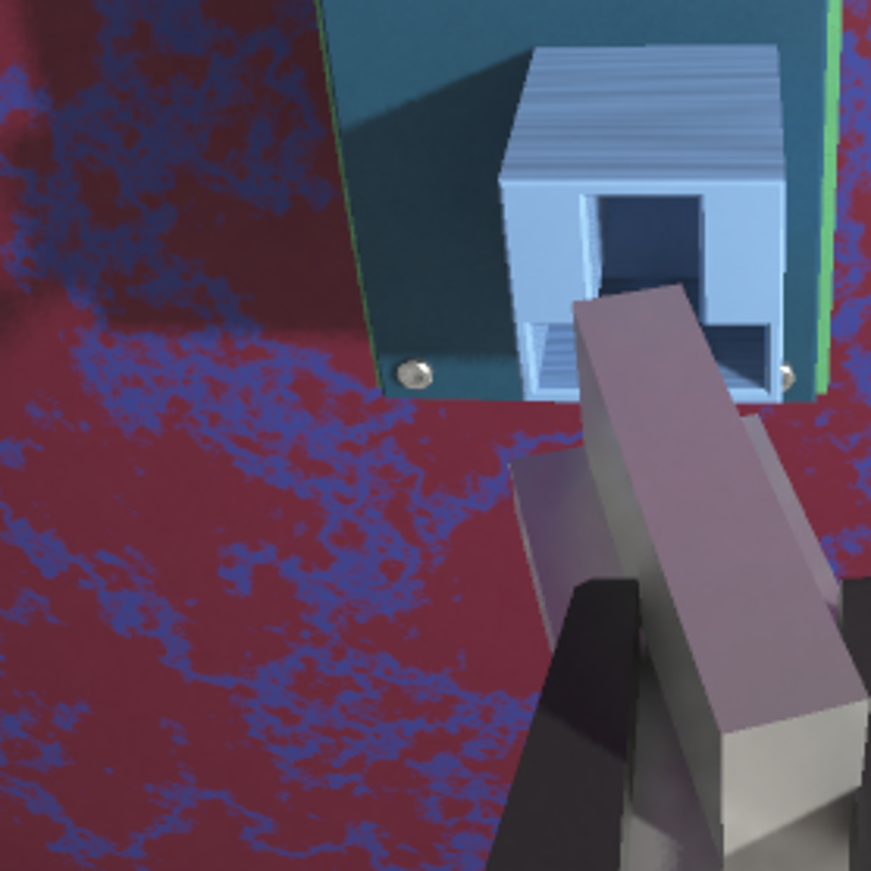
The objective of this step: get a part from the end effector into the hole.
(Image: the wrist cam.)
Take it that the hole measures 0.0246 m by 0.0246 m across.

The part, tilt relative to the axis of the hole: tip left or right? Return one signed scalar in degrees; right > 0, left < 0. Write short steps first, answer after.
Tip at (632, 397)
30 mm back along its center line: (729, 658)
If it were straight, that would be at (609, 667)
The difference has a component of 119.8 px right
At about 14.25 px/mm, that's 119.8 / 14.25 = 8.4 mm
Its tail end leans asin(8.4 / 30) = 16° that way, so its tip points left
=> -16

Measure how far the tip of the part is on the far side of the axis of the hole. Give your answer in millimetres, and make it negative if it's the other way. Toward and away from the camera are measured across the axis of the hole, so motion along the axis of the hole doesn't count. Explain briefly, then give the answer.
Tip at (632, 397), hole at (645, 300)
Gap along the axis ≈ 23.9 mm
Pushed straight in, it lands at (646, 244)
Its miss has a component of 55.5 px towards the camera
Scale that way ≈ 8.09 px/mm
Offset = 55.5 / 8.09 = 6.9 mm
=> -6.9
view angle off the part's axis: 42°
